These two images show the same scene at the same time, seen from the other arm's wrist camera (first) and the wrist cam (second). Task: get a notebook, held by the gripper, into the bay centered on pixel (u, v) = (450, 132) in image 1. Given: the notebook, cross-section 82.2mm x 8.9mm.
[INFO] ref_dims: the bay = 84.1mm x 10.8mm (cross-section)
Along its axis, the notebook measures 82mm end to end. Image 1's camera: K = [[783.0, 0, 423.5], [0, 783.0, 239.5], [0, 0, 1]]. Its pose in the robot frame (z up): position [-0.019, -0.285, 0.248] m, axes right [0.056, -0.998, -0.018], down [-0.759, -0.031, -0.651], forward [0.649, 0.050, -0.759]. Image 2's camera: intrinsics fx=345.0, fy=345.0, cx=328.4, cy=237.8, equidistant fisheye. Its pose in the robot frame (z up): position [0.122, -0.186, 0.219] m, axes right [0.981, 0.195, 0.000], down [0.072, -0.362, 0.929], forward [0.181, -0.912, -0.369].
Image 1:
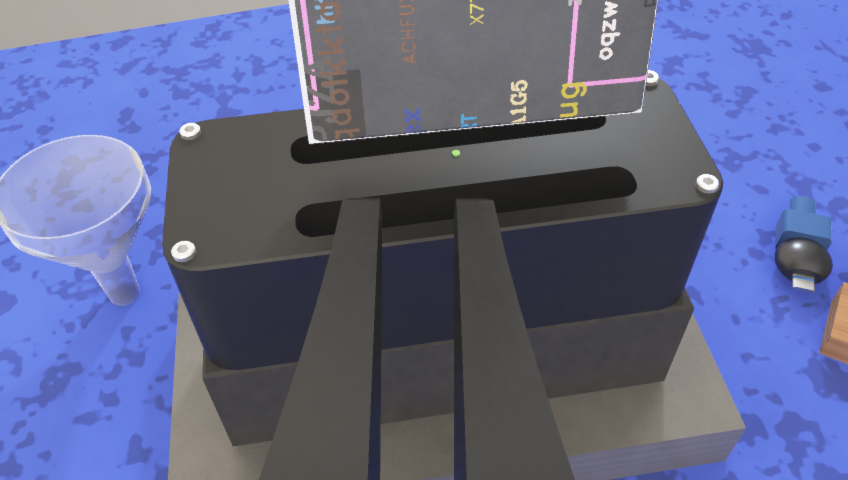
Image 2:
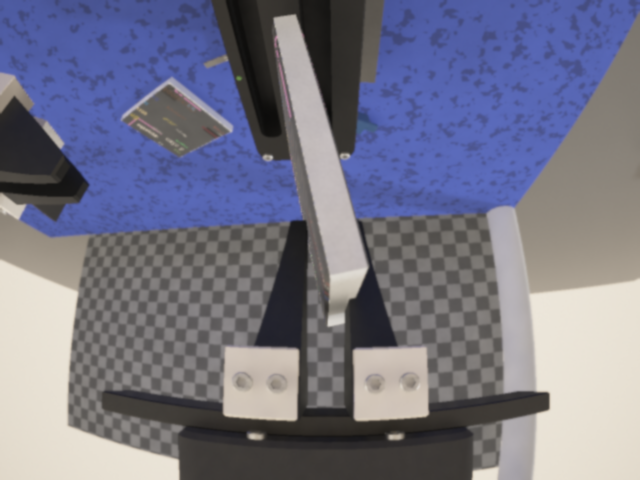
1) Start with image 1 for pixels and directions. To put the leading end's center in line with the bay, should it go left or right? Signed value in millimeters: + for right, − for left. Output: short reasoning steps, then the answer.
Leading end at x=477, y=120, bay at x=450, y=132
Gap along the axis ≈ 11.9 mm
Pushed straight in, it lands at x=476, y=156
Its miss has a component of 26.3 px right
Scale that way ≈ 3.85 px/mm
Offset = 26.3 / 3.85 = 6.8 mm
=> -6.8
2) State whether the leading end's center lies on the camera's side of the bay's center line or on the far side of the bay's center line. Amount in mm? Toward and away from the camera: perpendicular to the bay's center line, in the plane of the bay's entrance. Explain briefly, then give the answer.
Image 1: leading end at x=477, y=120, bay at x=450, y=132
Image 2: leading end at x=293, y=102, bay at x=318, y=73
Let g be the gap along the axis, d the offset away from image 1's camera, and s the offset to the right in image 1
s ≈ 6.8 mm
In image 1 it looks 3.0 mm out along the axis: 0.75 g + 0.66 d - 0.01 s = 3.0
In image 2 it looks -9.6 mm across the axis (right is positive): 0.99 d - 0.15 s = -9.6
Solving: g = 11.7 mm, d = -8.7 mm
=> 8.7 mm to the camera's side
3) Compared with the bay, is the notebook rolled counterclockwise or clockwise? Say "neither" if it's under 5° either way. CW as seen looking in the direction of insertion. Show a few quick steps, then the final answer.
Across its leading end, its midline runs from x=313, y=136 to x=636, y=105
Matched to the bay, that would run from x=313, y=138 to x=635, y=103
So it's rolled about 1° clockwise
=> neither
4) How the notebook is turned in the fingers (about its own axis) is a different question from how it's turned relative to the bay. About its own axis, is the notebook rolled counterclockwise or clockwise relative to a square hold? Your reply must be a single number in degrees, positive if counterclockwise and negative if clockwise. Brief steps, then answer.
Across its leading end, its midline runs from x=313, y=136 to x=636, y=105
Square in the fingers, that would run from x=313, y=136 to x=636, y=105
So it's rolled about 0°
=> 0
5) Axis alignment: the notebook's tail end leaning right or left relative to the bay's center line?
Left
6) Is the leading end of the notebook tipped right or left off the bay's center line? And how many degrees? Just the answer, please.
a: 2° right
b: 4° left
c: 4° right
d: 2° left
a
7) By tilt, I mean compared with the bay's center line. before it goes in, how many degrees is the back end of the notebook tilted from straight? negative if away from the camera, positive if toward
-12°
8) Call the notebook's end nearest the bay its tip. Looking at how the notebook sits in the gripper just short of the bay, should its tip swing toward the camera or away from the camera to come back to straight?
Its tip should swing 12° away from the camera.
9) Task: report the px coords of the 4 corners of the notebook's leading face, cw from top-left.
x=313, y=129, x=631, y=99, x=641, y=112, x=313, y=143
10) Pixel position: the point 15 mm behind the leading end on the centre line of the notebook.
x=477, y=63
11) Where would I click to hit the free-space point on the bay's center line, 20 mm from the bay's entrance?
x=451, y=71
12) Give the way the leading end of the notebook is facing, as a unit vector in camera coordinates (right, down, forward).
[0.04, 0.80, 0.60]
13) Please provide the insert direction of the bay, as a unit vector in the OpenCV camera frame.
[0.02, 0.65, 0.76]
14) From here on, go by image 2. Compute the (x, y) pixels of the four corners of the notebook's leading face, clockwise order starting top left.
x=273, y=20, x=295, y=17, x=306, y=156, x=292, y=159
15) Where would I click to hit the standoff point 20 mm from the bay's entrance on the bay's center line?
x=317, y=108
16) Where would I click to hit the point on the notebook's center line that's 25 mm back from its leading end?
x=304, y=151
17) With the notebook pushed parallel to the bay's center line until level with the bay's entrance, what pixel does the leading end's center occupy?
x=295, y=82
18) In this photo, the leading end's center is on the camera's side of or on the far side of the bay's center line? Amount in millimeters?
5.9 mm to the far side
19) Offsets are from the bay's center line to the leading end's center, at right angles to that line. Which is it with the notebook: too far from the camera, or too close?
Too far from the camera, 5.9 mm.
